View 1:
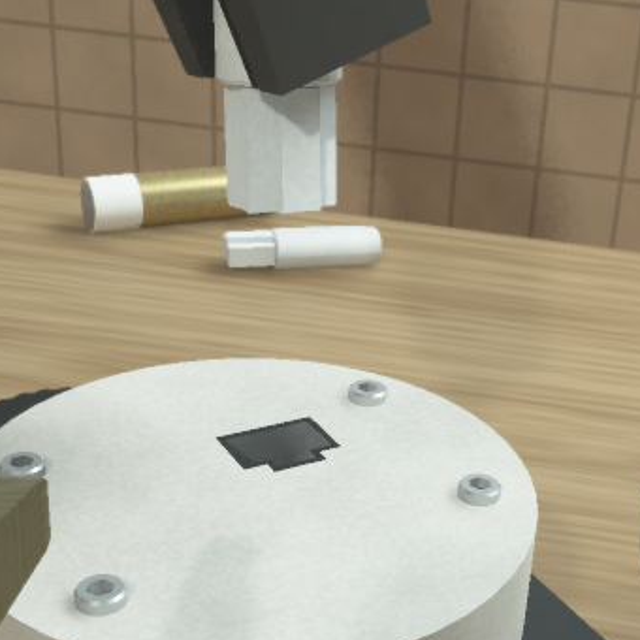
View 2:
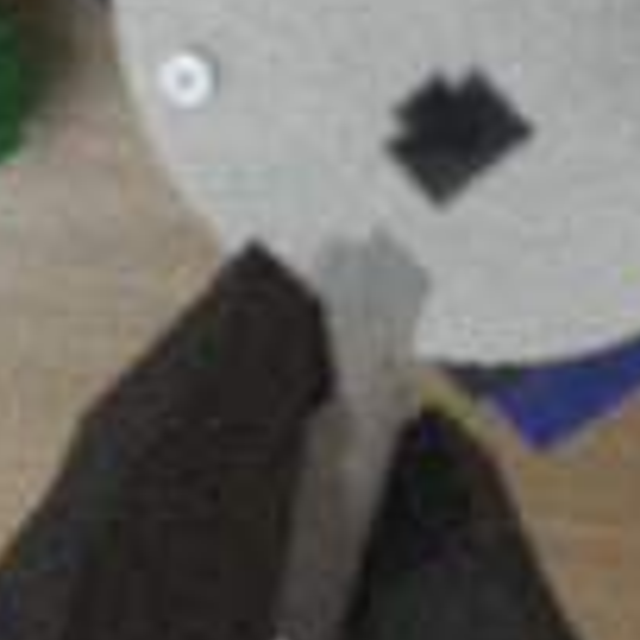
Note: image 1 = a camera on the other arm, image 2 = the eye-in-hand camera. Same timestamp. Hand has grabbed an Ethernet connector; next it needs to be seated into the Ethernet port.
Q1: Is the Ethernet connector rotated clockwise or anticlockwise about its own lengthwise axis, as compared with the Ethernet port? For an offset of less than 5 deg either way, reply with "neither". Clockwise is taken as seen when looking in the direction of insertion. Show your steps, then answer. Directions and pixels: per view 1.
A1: Across its tip, its midline runs from [238, 209] to [323, 202]
Matched to the Ethernet port, that would run from [238, 209] to [323, 202]
So it's rolled about 0°
So: neither
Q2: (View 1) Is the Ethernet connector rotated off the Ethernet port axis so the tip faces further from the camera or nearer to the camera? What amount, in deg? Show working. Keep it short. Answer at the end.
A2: If it were straight, the Ethernet connector would be seen about 71° from end-on
It's seen about 79° from end-on
Its back end leans 79 - 71 = 8° further from the camera, so its tip points nearer to the camera
So: Nearer, 8 deg
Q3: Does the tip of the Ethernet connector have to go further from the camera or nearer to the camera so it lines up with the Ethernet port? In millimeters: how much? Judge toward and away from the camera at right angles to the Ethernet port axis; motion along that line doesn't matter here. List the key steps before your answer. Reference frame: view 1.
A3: View 1: tip at [282, 205], Ethernet port at [278, 442]
View 2: tip at [362, 285], Ethernet port at [457, 139]
Let g be the gap along the axis, d the offset away from view 1's camera, and s the offset to the right in view 1
s ≈ -0.1 mm
In view 1 it looks 29.3 mm out along the axis: 0.87 g + 0.5 d = 29.3
In view 2 it looks 0.0 mm across the axis (right is positive): 0.74 d - 0.67 s = 0.0
Solving: g = 33.7 mm, d = -0.1 mm
So: Further, 0.1 mm
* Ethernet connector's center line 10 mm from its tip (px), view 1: [280, 124]
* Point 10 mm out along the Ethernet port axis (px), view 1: [279, 376]
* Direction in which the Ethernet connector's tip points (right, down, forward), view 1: [-0.03, 0.95, 0.31]
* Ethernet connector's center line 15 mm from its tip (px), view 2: [326, 387]
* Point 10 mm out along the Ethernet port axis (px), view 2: [431, 179]
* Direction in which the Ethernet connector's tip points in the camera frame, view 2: [0.26, -0.63, 0.74]
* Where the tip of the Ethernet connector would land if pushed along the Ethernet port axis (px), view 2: [458, 139]
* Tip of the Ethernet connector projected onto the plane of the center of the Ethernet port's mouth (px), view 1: [277, 442]
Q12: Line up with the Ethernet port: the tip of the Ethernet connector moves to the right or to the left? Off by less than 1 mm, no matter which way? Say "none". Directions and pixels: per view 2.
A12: none
